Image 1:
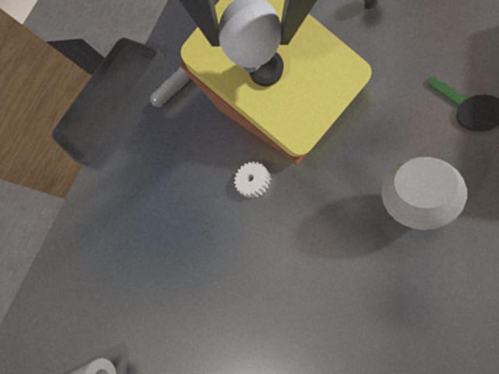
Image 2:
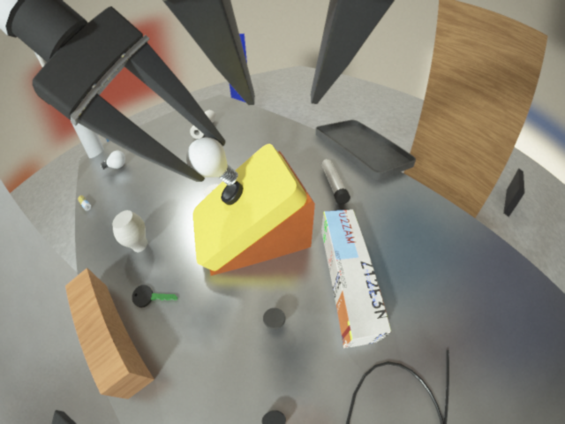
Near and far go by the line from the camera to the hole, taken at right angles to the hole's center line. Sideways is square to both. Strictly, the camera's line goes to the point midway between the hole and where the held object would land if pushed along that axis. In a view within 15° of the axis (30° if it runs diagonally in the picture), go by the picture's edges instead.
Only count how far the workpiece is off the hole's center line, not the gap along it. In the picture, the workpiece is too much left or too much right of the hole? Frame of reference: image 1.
Too much left
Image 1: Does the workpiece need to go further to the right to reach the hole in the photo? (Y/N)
Y
